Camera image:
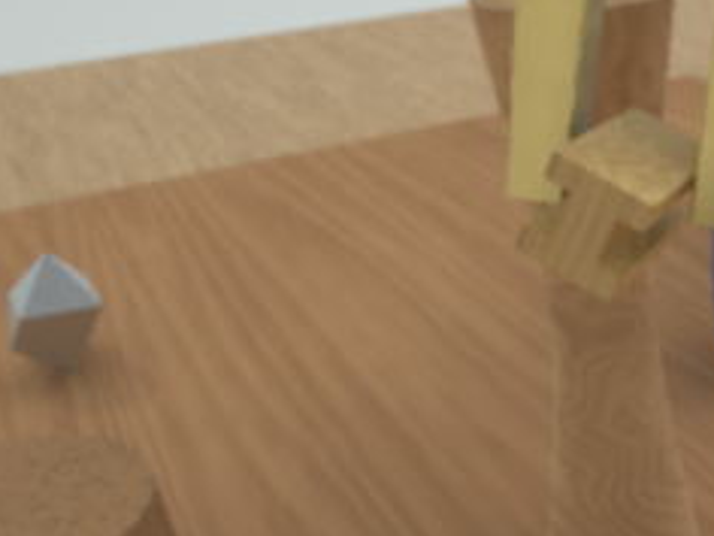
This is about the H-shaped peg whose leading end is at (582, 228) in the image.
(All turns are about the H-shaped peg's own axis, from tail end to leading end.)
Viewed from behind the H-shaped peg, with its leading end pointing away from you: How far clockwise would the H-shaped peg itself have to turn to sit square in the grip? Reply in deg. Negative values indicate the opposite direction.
19
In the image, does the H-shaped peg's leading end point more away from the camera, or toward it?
Toward
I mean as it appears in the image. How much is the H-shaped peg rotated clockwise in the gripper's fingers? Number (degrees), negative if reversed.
19
